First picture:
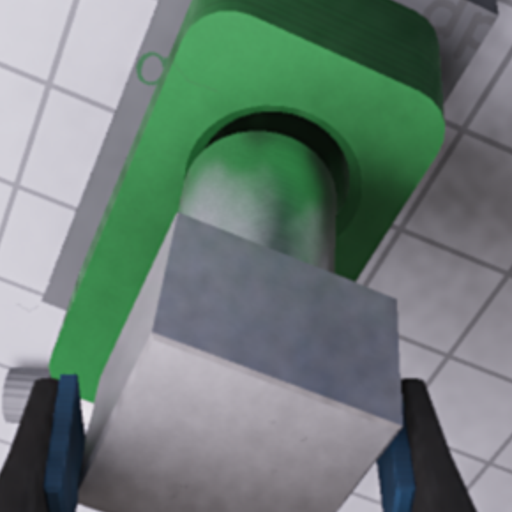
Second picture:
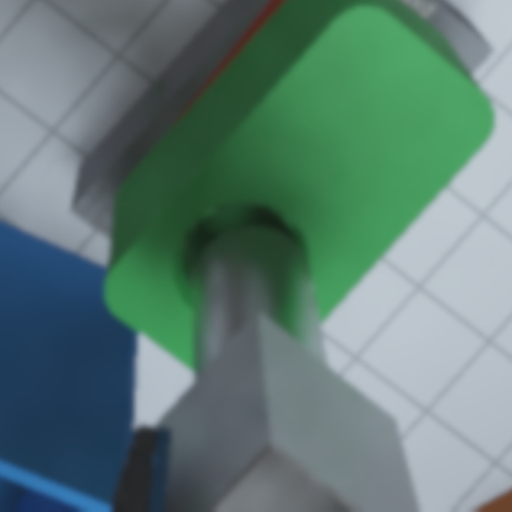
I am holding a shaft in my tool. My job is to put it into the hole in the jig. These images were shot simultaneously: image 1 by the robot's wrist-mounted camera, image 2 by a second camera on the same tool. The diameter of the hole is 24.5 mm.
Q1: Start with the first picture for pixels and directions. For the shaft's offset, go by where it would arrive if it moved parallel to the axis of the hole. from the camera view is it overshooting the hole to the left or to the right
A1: to the left
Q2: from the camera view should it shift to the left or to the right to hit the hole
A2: to the right
